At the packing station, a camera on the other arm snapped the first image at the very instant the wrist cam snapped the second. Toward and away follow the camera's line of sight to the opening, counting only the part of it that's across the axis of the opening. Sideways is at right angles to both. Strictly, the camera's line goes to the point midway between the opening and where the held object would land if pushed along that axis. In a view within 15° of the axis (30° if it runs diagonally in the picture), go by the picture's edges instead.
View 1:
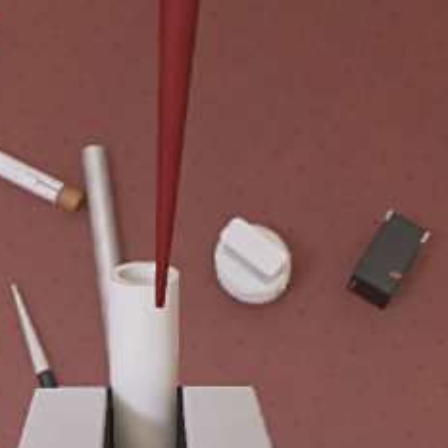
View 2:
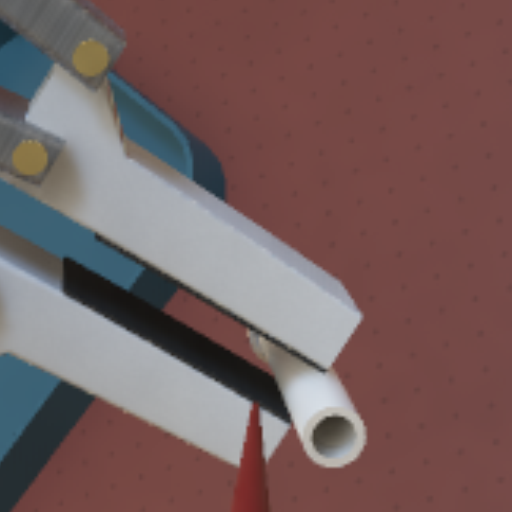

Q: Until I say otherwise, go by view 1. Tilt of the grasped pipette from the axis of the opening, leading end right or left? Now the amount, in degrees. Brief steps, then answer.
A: Leading end at x=159, y=306
30 mm back along its center line: x=177, y=32
If it were straight, that would be at x=158, y=26
The difference has a component of 18.4 px right
At about 10.44 px/mm, that's 18.4 / 10.44 = 1.8 mm
Its rear end leans asin(1.8 / 30) = 3° that way, so its leading end points left
Answer: 3° left

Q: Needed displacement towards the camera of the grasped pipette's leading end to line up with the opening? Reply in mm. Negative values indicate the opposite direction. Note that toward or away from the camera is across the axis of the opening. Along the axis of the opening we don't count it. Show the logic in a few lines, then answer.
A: View 1: leading end at x=159, y=306, opening at x=143, y=274
View 2: leading end at x=255, y=406, opening at x=334, y=437
Let g be the gap along the axis, d the offset away from view 1's camera, and s the offset to the right in view 1
s ≈ 1.8 mm
In view 1 it looks -3.5 mm out along the axis: 0.94 g + 0.35 d = -3.5
In view 2 it looks -7.8 mm out along the axis: 0.35 g + 0.79 d + 0.49 s = -7.8
Solving: g = 0.4 mm, d = -11.2 mm
Answer: -11.2

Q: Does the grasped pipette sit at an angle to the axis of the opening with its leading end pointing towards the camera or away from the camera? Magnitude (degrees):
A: 6° away

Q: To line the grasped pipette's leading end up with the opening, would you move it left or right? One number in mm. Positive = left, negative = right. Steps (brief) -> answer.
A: Leading end at x=159, y=306, opening at x=143, y=274
Gap along the axis ≈ 0.5 mm
Pushed straight in, it lands at x=159, y=310
Its miss has a component of 15.8 px right
Scale that way ≈ 8.86 px/mm
Offset = 15.8 / 8.86 = 1.8 mm
Answer: 1.8
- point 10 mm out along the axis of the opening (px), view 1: x=142, y=193
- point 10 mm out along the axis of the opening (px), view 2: x=346, y=462
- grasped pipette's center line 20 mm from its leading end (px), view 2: x=253, y=457
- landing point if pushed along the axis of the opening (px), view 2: x=255, y=405
